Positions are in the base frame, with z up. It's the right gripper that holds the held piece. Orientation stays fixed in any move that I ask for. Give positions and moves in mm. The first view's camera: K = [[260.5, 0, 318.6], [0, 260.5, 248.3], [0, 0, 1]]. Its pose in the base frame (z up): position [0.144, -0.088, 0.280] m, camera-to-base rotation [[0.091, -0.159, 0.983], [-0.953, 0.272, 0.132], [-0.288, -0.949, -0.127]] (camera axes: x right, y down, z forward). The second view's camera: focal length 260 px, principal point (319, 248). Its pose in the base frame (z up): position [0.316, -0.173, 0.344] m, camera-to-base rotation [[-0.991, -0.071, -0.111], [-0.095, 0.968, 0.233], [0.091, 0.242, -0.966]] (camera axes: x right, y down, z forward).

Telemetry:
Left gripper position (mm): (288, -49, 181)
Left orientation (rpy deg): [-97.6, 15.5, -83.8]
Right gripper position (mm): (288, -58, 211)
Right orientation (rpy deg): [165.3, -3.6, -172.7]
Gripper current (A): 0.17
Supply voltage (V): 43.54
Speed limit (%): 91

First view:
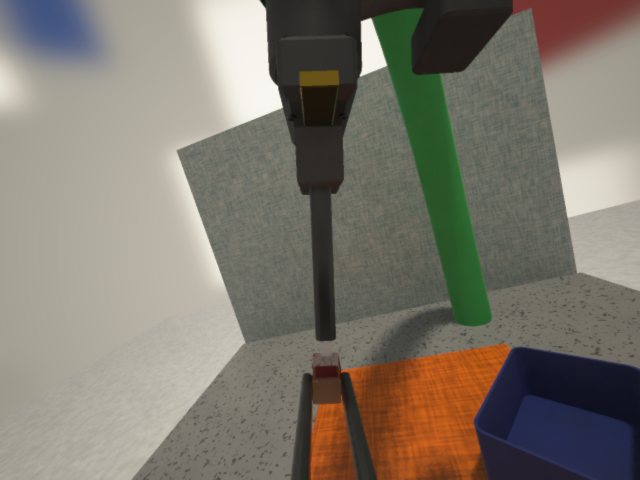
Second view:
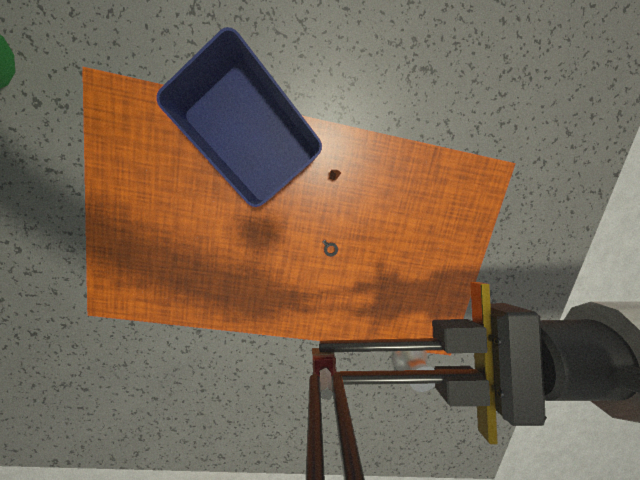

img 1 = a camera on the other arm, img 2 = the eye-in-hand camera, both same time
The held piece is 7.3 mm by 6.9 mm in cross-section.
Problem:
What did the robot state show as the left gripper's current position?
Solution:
(288, -49, 181)

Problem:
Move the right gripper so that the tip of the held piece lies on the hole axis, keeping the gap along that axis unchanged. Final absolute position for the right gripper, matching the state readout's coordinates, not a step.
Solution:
(288, -58, 211)
